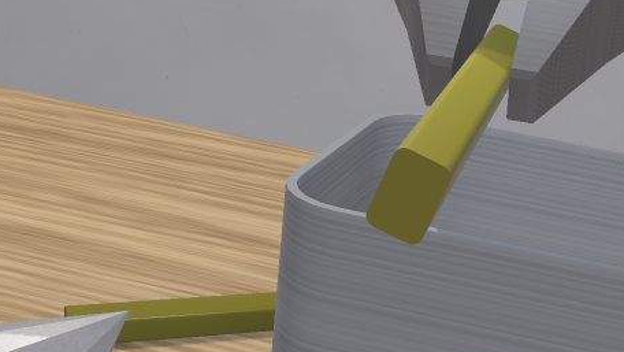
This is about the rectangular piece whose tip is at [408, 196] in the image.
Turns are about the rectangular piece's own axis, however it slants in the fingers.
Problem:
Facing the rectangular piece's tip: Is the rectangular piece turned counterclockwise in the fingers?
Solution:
no
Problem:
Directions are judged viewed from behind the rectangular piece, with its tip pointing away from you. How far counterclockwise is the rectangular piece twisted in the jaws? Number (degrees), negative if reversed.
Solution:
17
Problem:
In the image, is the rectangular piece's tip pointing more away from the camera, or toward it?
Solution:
toward
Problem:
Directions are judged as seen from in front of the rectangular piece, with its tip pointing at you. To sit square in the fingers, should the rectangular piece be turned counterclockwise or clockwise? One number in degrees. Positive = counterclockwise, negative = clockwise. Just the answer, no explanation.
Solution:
17
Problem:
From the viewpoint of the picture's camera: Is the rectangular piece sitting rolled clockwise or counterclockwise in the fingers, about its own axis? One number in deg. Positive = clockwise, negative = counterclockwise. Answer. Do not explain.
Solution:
17
